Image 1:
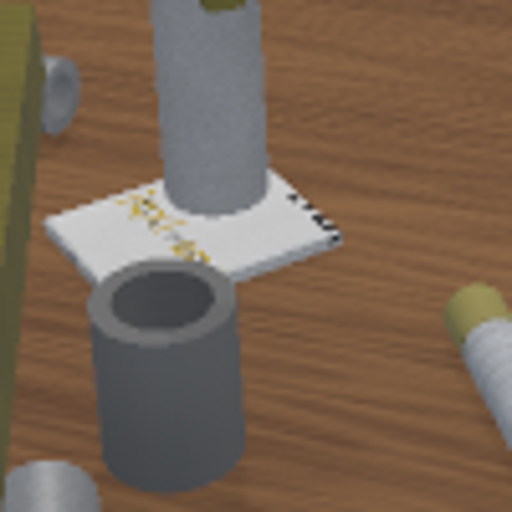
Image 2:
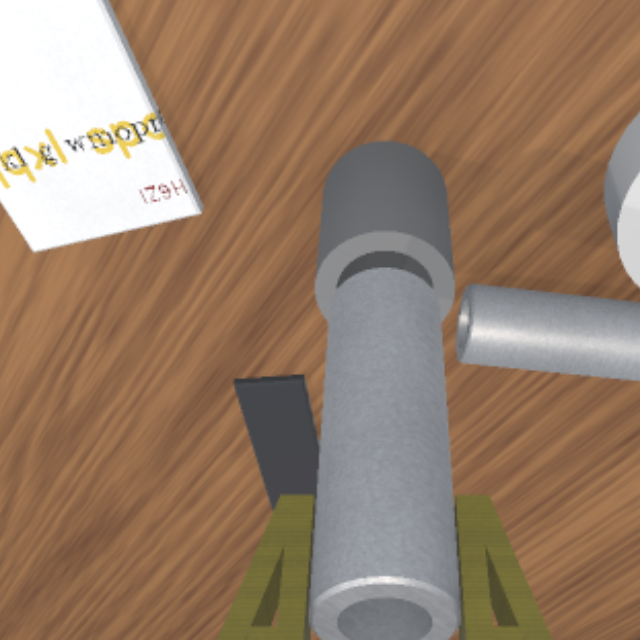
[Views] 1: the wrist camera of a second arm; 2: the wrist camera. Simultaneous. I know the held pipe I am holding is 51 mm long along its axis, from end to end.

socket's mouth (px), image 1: (162, 299)
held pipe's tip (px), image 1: (217, 188)
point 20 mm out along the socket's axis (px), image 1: (153, 190)
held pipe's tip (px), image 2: (384, 314)
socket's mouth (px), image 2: (385, 292)
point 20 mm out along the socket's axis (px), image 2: (385, 373)
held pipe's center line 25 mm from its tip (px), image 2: (384, 441)
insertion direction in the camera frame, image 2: [0.00, -0.75, 0.66]
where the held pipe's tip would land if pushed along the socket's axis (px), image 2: (384, 240)
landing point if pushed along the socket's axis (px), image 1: (223, 287)

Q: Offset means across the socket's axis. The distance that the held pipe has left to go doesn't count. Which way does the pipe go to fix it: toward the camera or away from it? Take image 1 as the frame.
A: Toward the camera, 2 mm.

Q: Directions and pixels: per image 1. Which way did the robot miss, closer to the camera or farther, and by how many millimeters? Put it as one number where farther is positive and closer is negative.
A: +2 mm

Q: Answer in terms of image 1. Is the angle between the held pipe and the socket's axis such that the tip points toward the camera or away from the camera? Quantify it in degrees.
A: 0.0 degrees

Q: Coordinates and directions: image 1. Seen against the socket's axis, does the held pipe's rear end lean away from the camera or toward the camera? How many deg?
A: 0.0 degrees
